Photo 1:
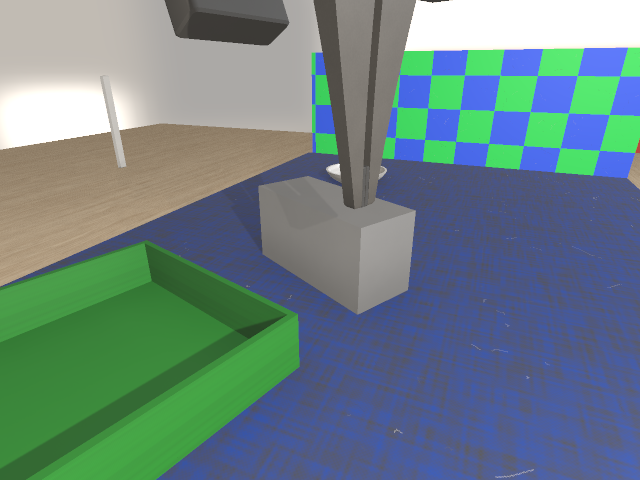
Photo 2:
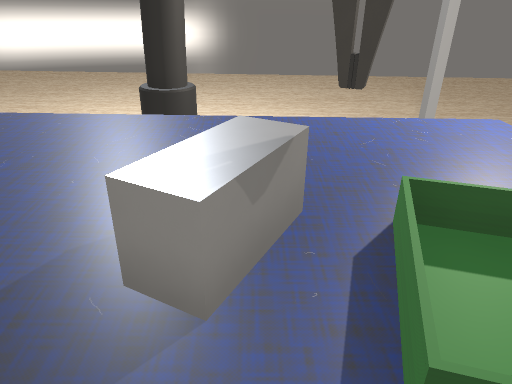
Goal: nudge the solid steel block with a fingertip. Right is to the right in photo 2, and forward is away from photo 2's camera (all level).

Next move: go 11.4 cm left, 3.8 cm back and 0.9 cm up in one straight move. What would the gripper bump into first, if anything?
Nothing
